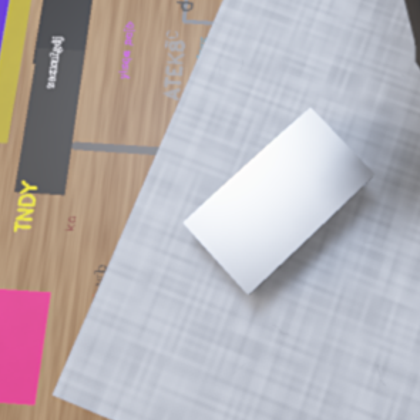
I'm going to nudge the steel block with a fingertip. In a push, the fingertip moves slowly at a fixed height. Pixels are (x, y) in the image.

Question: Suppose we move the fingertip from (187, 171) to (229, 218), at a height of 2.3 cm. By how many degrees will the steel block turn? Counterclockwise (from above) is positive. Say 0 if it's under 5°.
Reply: 20
